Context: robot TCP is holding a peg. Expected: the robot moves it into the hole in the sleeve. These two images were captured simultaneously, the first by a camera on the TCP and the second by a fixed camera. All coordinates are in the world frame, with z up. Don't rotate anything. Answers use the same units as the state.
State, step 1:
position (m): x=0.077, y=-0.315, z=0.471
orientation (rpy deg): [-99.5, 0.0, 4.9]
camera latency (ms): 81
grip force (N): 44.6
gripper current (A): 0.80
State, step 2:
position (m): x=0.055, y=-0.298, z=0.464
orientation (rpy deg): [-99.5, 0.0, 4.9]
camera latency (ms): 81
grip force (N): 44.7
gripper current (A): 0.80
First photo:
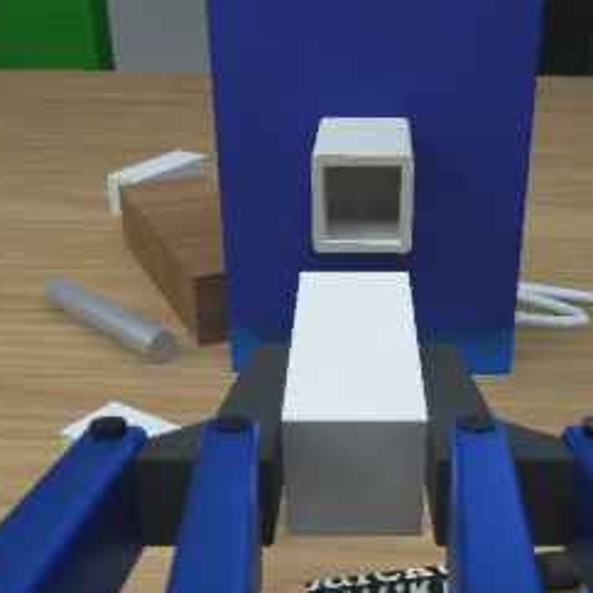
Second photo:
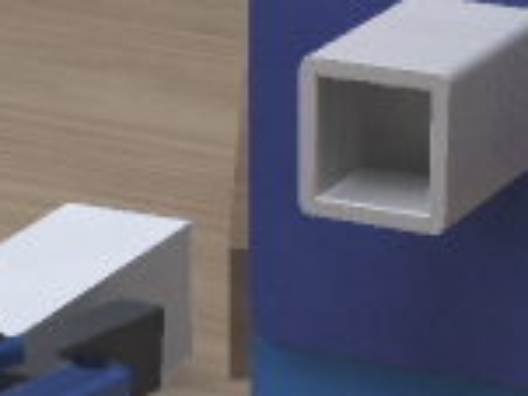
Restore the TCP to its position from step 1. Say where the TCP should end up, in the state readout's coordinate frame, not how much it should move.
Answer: x=0.077, y=-0.315, z=0.471
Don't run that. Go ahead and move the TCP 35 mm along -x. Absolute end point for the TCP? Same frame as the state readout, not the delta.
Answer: x=0.020, y=-0.298, z=0.464
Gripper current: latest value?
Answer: 0.80 A
